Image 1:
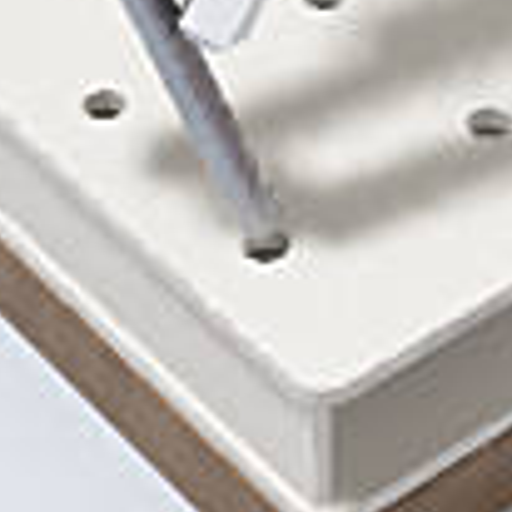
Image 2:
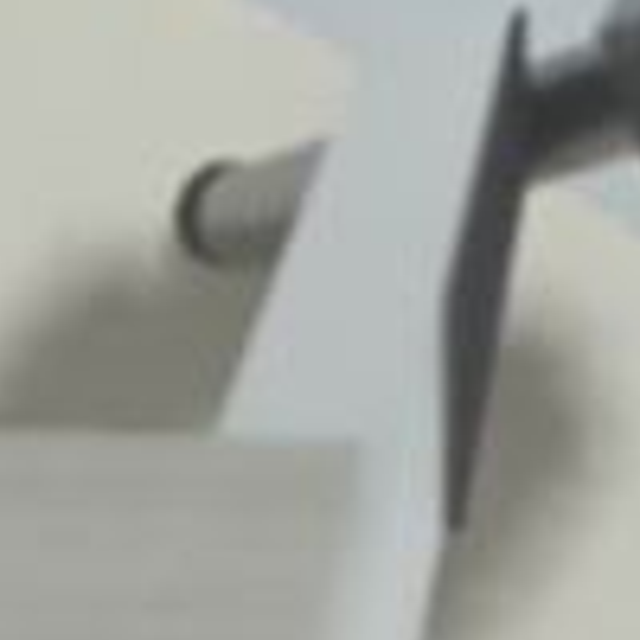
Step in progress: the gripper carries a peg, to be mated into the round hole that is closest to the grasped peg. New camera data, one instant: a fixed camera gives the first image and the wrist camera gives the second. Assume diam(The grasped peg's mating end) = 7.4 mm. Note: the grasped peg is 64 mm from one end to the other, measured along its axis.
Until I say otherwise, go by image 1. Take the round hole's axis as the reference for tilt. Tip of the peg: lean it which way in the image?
Left

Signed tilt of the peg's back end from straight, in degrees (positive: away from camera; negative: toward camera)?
+6°

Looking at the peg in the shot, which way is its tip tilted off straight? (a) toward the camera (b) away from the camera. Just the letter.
a

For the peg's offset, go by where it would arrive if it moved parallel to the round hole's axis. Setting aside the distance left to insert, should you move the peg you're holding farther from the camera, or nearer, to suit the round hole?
Nearer

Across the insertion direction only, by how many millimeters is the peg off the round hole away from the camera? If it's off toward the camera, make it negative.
+1.2 mm
